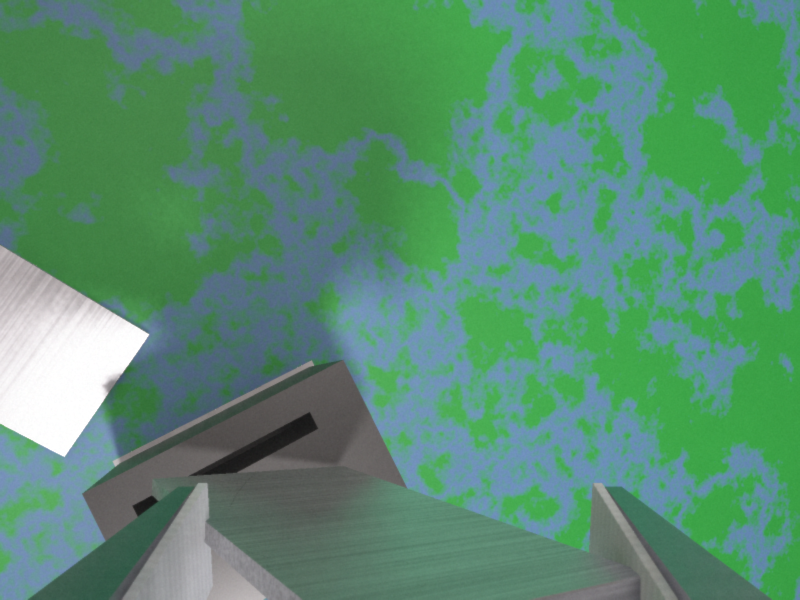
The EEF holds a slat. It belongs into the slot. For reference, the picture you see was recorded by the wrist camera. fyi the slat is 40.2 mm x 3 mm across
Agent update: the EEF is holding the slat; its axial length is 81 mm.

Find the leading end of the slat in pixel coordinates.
x=254, y=478
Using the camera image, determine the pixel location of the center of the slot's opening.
x=228, y=465
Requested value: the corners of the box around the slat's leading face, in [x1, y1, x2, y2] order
[151, 465, 342, 494]
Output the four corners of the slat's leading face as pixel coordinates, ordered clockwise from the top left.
x=152, y=478, x=342, y=465, x=341, y=479, x=151, y=494
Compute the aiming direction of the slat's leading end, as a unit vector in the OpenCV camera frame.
[-0.52, 0.04, 0.85]
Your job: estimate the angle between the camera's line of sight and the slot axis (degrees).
6
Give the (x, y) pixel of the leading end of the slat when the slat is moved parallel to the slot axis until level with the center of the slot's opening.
x=251, y=472
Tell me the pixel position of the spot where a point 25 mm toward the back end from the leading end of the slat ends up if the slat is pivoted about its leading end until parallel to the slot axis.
x=262, y=497
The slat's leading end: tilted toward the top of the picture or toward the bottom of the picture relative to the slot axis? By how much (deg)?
4° up
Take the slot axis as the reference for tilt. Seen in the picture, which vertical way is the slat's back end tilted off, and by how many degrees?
Down, 4°
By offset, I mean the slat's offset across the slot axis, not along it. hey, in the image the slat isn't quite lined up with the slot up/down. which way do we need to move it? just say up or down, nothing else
up
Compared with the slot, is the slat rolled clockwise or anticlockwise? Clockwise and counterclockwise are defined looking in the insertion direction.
clockwise
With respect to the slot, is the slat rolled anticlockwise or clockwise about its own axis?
clockwise
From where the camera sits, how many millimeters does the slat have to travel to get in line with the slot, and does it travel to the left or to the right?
5 mm, to the left
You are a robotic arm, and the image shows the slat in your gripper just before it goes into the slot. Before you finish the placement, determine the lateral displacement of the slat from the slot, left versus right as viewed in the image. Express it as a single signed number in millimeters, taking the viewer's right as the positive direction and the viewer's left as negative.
+5 mm
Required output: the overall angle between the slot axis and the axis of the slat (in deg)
17
